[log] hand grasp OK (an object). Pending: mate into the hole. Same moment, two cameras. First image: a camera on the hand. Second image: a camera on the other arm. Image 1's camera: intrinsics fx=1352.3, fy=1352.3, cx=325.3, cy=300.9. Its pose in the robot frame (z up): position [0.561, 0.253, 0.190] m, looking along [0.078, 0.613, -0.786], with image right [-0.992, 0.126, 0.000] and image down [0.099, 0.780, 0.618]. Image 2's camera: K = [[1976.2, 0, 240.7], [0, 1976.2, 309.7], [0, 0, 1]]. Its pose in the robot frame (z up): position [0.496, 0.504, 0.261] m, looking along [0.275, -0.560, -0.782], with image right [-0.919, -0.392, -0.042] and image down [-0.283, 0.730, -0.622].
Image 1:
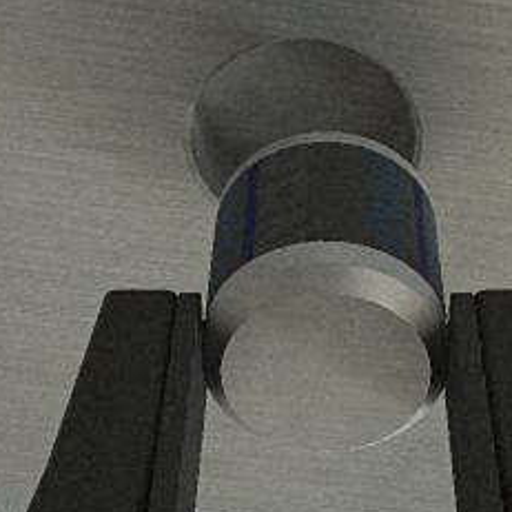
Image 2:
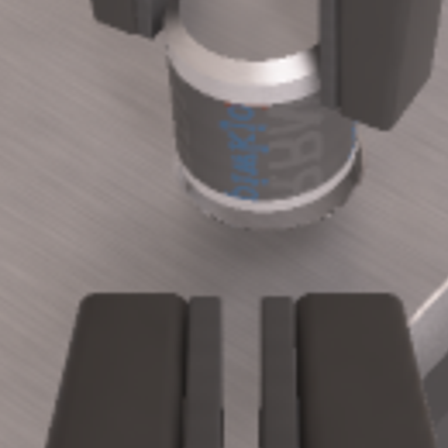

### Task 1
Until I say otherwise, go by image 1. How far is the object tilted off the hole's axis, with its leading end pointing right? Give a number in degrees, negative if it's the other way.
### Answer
0
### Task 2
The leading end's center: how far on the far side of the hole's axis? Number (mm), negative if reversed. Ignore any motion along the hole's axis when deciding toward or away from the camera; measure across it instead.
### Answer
5
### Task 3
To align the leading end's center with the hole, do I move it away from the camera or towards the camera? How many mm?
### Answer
Towards, 5 mm
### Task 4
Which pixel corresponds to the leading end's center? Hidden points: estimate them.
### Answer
x=325, y=215
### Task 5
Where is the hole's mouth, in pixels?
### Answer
x=302, y=144
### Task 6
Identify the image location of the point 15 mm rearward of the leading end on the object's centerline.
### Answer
x=325, y=298
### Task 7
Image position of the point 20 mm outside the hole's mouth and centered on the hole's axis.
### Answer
x=300, y=248
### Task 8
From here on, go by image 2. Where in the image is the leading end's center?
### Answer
x=266, y=154
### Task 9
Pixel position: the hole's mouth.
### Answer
x=270, y=156
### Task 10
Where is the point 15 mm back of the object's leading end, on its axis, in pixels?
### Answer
x=263, y=74
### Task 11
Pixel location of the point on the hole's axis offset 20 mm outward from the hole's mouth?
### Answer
x=265, y=52
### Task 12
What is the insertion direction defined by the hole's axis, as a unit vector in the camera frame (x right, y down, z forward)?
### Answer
[0.04, 0.62, 0.78]
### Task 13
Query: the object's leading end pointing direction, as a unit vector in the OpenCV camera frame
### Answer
[0.04, 0.62, 0.78]
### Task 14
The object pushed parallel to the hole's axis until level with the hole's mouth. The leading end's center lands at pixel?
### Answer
x=268, y=187
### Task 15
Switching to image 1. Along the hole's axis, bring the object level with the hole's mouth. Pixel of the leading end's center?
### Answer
x=325, y=182
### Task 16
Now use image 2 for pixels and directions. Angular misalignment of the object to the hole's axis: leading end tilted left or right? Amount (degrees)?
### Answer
0 deg
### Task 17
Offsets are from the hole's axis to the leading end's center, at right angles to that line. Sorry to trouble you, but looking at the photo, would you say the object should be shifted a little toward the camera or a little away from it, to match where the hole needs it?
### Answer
away
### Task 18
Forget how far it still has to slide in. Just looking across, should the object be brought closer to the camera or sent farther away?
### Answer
farther away
